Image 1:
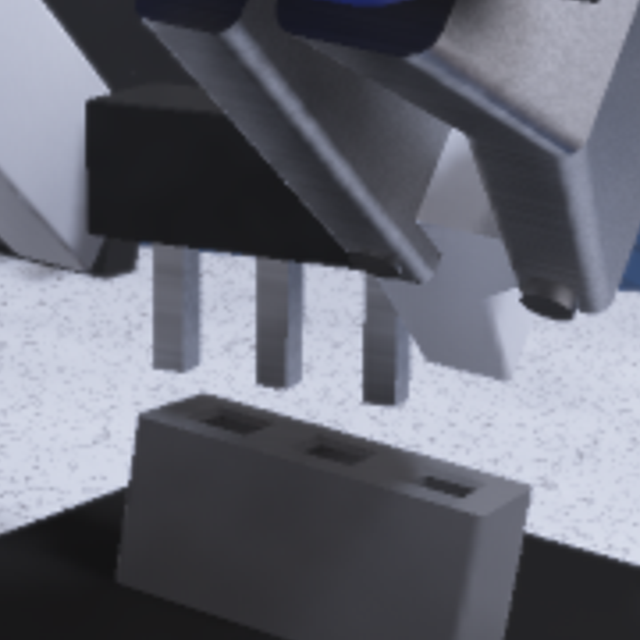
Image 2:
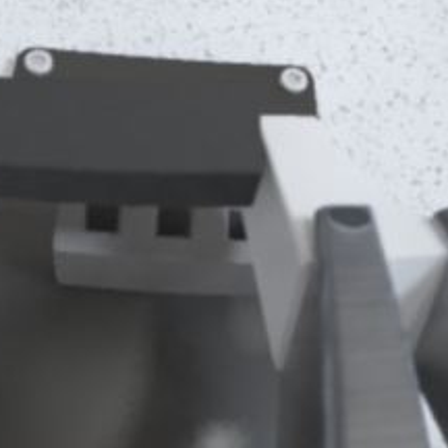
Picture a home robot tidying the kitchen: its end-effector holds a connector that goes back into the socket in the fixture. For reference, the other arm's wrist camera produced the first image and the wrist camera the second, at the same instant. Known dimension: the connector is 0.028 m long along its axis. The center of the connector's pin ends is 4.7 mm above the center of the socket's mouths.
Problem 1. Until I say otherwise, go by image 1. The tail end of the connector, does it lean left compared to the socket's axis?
Yes
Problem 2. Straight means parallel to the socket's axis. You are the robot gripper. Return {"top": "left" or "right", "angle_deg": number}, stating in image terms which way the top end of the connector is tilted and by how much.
{"top": "left", "angle_deg": 8.0}
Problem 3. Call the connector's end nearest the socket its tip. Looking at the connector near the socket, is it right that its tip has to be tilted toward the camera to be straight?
Yes
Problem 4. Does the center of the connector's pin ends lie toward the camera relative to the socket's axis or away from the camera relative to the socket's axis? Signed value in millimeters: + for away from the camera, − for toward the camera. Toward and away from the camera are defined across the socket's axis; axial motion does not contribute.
5
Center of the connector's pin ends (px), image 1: (278, 383)
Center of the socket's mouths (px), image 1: (334, 450)
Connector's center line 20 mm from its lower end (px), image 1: (280, 191)
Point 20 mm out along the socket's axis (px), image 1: (366, 257)
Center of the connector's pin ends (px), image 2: (128, 196)
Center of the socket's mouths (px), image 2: (174, 220)
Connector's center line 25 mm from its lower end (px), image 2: (116, 135)
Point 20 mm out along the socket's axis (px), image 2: (189, 166)
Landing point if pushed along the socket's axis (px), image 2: (126, 208)
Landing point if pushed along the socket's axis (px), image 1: (271, 427)
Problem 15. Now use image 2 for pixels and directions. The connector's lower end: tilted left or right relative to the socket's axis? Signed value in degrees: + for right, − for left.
5.0
